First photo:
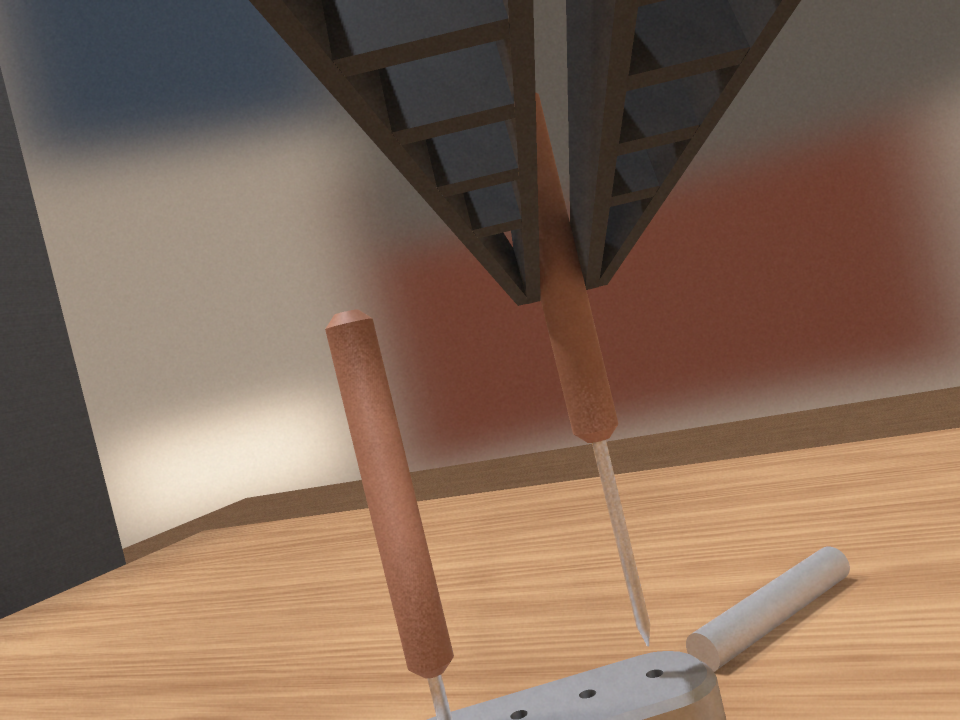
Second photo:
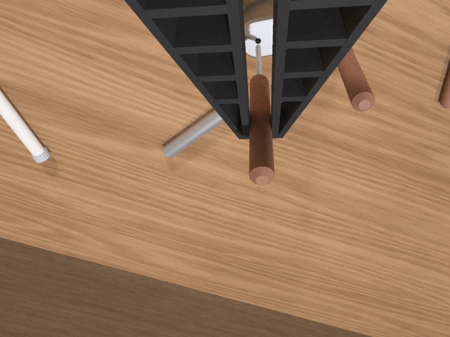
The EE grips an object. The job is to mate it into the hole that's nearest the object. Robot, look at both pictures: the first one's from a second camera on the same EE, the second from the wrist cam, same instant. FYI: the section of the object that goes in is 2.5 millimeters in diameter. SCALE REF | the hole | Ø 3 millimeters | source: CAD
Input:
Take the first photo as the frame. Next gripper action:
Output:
It's lined up and straight, so slide it straight in.
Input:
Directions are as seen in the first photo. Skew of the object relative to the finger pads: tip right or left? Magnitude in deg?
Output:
0.3° right
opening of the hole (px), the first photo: (654, 673)
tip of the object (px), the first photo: (648, 645)
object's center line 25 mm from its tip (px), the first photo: (614, 504)
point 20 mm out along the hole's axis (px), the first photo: (628, 561)
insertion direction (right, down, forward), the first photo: [0.23, 0.97, 0.03]
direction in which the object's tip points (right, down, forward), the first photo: [0.24, 0.97, 0.01]
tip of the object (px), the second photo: (258, 44)
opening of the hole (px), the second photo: (258, 40)
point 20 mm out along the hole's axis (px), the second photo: (258, 57)
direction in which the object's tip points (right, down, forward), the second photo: [0.06, -0.67, 0.74]
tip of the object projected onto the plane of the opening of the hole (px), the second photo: (258, 40)
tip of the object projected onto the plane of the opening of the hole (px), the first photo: (655, 674)
